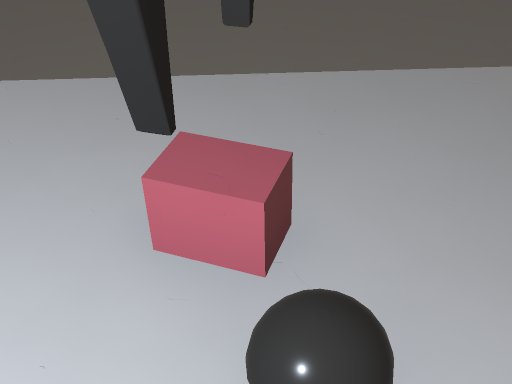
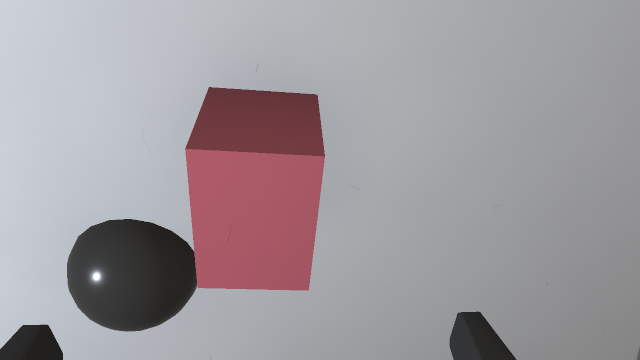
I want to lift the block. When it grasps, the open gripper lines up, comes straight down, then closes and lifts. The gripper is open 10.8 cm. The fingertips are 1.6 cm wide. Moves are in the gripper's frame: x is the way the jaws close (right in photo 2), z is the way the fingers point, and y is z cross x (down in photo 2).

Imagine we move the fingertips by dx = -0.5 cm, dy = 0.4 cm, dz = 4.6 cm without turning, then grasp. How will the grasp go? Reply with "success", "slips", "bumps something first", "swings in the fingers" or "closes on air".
closes on air

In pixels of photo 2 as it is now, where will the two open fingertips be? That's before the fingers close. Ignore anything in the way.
(101, 234) and (400, 228)

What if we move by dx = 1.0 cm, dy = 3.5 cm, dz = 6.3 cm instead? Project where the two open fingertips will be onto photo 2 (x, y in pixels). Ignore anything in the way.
(171, 261) and (417, 255)

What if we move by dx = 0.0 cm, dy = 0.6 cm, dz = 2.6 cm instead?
(97, 281) and (426, 273)

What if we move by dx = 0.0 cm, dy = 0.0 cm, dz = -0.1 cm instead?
(53, 344) and (454, 331)

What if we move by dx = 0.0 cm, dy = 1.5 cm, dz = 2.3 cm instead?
(101, 308) and (424, 299)

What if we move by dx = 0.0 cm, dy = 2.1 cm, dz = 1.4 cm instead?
(96, 342) and (428, 332)

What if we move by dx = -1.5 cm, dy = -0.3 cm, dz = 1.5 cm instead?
(20, 289) and (390, 280)
